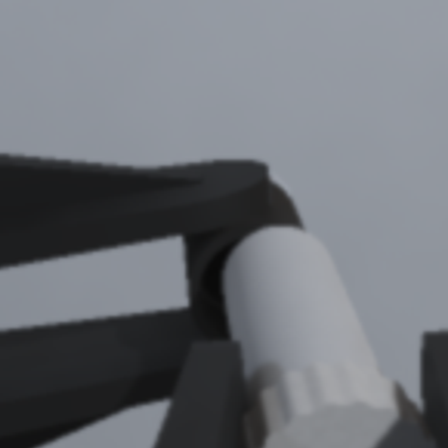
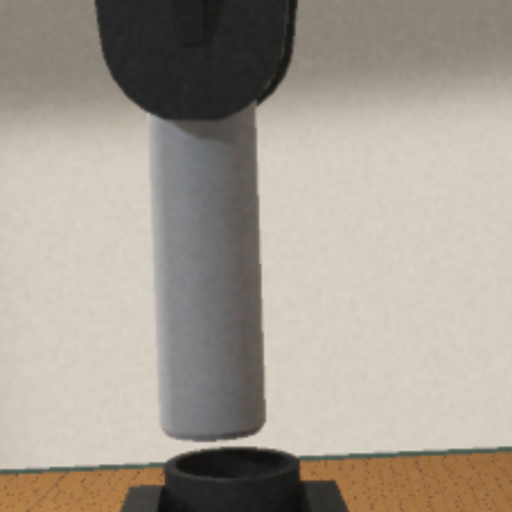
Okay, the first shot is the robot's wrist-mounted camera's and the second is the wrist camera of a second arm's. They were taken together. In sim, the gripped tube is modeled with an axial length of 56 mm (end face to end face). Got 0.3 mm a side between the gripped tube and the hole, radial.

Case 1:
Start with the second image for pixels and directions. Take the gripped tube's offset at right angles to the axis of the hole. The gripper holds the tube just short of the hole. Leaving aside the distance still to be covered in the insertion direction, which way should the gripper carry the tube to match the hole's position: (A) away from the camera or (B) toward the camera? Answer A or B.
B

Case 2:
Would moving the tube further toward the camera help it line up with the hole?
Yes

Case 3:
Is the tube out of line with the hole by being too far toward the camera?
No

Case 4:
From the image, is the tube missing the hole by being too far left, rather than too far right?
Yes

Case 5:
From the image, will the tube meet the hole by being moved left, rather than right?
No
